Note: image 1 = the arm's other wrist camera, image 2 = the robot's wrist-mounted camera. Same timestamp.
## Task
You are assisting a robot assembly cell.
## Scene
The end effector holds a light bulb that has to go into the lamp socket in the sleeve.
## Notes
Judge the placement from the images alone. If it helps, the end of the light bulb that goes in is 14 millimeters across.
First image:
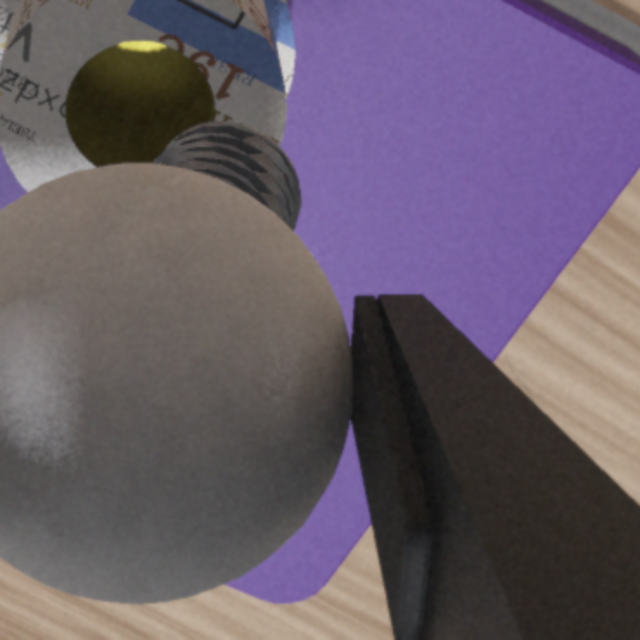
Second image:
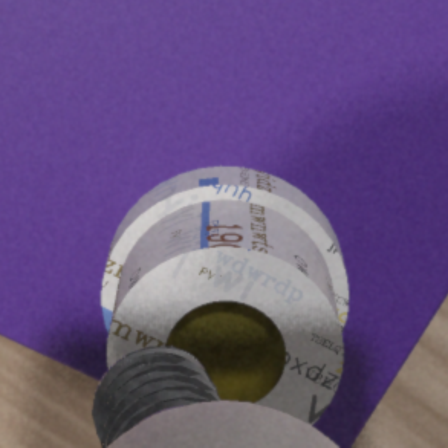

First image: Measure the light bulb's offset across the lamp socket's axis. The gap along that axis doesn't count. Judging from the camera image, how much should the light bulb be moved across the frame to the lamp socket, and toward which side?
8.1 mm toward the left

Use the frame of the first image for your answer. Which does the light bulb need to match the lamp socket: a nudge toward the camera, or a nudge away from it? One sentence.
It needs a nudge toward the camera.

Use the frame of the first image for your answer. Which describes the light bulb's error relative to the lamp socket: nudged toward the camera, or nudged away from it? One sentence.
It's nudged away from the camera.

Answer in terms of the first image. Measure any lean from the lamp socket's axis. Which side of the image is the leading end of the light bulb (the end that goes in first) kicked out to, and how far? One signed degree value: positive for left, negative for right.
-14°

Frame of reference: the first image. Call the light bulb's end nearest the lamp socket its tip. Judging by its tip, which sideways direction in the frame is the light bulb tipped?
Right

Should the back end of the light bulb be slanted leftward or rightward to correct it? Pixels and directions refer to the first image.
It should be slanted rightward.
